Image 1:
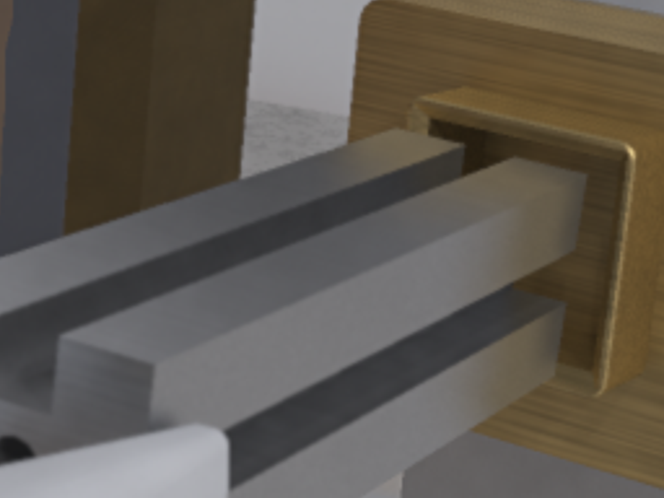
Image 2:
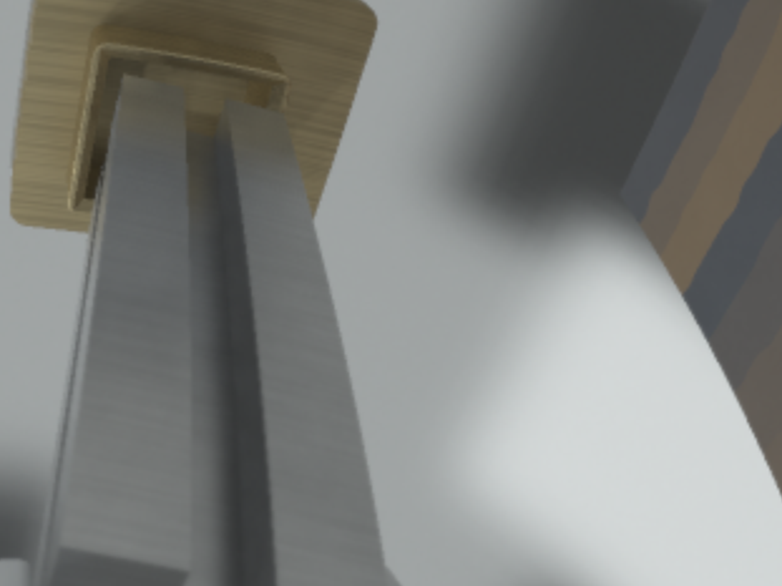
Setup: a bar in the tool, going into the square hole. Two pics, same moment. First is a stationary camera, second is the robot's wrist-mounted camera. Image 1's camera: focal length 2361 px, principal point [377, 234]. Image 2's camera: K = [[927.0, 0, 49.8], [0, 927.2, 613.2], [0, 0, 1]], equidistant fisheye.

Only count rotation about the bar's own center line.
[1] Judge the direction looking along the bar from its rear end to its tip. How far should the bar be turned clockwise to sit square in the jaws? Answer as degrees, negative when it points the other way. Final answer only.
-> -6
